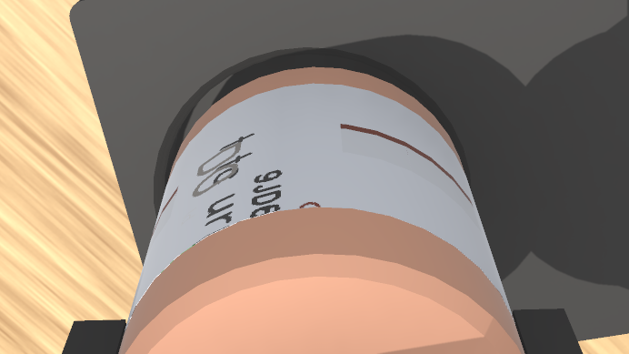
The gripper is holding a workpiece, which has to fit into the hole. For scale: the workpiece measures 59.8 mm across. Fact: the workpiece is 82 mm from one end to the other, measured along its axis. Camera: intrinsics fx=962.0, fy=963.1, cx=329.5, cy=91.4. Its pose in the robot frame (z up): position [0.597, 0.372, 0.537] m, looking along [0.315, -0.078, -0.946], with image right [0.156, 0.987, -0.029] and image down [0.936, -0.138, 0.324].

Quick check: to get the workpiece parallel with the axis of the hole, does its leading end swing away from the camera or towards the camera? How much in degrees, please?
Away, 3.1°
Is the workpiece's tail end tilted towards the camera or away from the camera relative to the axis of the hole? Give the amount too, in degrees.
Away, 3.1°
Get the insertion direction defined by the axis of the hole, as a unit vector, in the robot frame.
[0.00, 0.00, -1.00]
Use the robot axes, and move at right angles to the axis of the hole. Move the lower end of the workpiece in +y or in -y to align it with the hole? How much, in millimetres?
-y, 2 mm
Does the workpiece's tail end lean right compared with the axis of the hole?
Yes
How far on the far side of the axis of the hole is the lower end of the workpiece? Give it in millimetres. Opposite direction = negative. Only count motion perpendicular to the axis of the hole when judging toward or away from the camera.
-2
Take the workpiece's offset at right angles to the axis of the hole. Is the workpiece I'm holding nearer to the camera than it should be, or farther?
It's nearer than it should be.
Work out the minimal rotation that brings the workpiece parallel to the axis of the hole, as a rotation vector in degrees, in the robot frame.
[2, -4, 0]
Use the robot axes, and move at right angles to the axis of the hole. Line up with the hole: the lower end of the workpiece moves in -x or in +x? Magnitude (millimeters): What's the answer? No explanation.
+x, 1 mm
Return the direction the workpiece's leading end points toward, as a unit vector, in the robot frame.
[-0.07, -0.04, -1.00]
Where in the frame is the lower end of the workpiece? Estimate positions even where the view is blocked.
(317, 202)
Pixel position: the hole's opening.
(311, 200)
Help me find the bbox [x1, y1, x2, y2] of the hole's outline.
[164, 57, 461, 329]
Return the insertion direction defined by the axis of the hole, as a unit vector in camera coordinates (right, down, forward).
[0.03, -0.32, 0.95]
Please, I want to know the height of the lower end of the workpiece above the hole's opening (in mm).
4 mm
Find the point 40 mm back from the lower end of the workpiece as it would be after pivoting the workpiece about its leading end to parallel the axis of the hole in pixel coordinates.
(307, 308)
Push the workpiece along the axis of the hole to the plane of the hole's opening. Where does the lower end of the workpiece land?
(318, 193)
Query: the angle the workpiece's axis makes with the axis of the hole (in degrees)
4.5°
